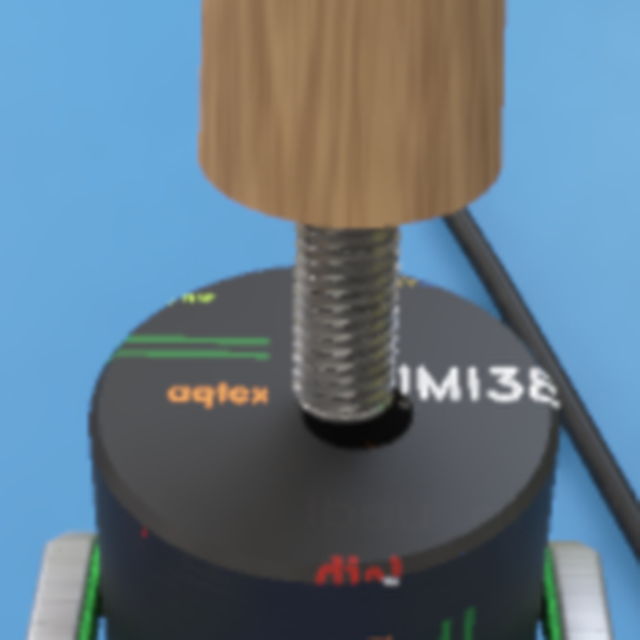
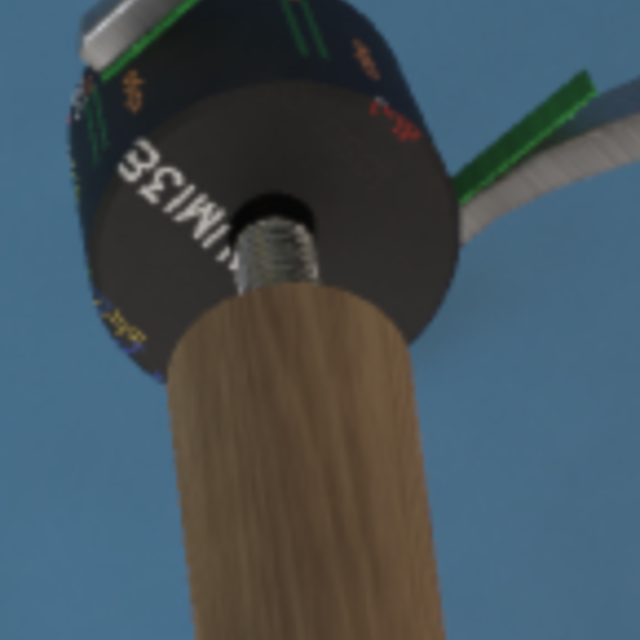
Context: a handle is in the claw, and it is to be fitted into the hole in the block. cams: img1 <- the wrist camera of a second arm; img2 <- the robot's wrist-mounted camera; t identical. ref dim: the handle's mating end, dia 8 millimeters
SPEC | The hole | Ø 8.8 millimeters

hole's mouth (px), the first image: (357, 411)
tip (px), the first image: (344, 394)
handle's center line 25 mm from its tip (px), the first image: (351, 101)
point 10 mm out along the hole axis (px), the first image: (360, 310)
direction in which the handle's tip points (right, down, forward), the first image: [-0.02, 0.88, 0.47]
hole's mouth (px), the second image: (271, 232)
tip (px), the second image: (274, 249)
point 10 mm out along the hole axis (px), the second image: (288, 285)
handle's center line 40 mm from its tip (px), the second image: (307, 526)
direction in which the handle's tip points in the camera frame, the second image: [-0.10, -0.60, 0.79]
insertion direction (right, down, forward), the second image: [-0.19, -0.54, 0.82]
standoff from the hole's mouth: 1.0 mm
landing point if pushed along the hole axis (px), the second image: (272, 244)
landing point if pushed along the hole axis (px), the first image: (343, 404)

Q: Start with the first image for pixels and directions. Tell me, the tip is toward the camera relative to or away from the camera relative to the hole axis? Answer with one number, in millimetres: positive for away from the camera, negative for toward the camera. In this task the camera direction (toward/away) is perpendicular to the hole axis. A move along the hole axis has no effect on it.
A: 0.9

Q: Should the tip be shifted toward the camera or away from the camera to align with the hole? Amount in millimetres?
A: toward, 0.9 mm

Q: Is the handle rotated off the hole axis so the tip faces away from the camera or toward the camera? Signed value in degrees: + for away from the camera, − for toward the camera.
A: -6

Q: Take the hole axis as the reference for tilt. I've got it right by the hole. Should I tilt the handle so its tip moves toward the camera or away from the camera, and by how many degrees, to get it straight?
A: Tip away from the camera, 6°

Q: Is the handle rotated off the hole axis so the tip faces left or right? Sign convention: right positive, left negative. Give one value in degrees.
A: 0

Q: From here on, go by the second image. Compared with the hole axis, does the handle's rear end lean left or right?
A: left

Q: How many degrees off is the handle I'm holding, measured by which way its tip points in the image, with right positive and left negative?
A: 6°
